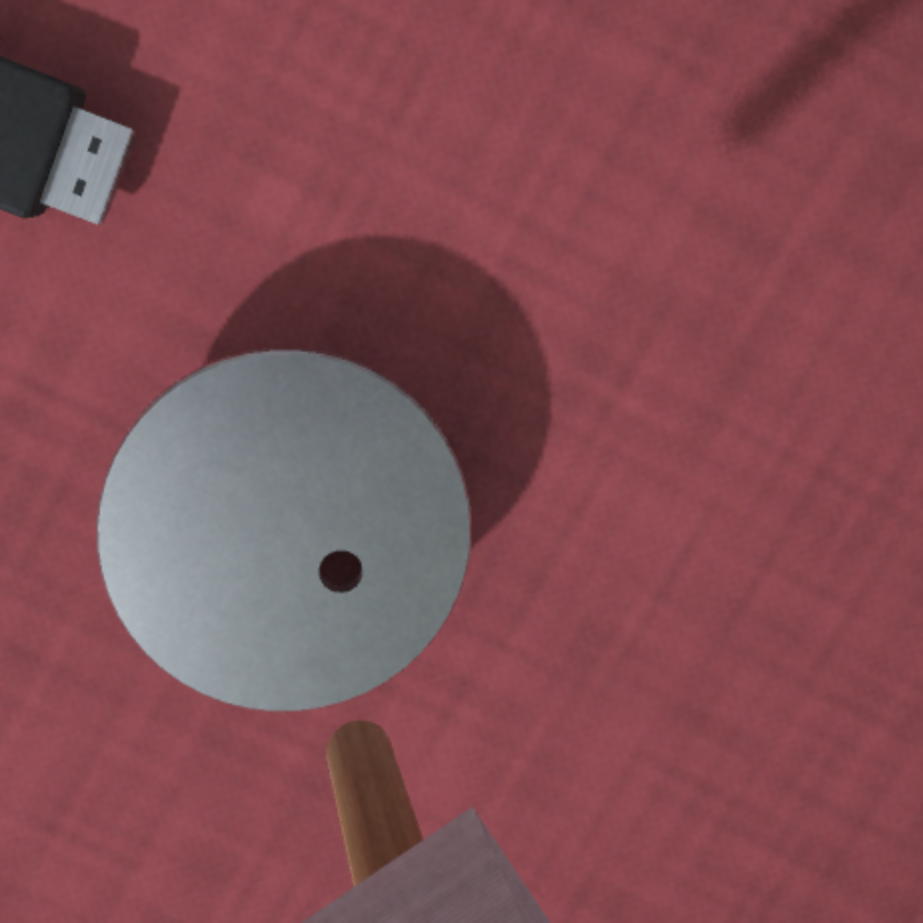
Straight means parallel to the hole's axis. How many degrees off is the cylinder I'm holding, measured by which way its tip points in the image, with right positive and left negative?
-5°

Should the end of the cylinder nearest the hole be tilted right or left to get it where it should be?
right

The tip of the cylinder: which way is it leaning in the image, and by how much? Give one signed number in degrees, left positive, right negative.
5°

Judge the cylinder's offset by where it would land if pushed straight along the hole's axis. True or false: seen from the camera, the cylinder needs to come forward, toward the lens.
False

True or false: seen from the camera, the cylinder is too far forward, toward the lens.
True

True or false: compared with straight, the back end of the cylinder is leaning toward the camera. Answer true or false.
true
